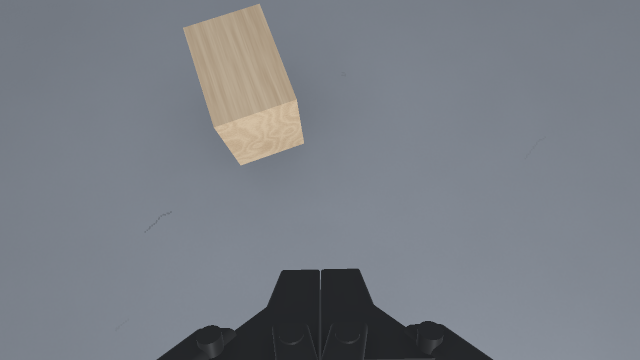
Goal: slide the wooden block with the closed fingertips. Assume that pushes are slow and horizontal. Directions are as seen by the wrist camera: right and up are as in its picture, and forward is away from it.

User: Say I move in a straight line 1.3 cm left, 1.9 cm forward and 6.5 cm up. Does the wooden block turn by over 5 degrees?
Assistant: Yes
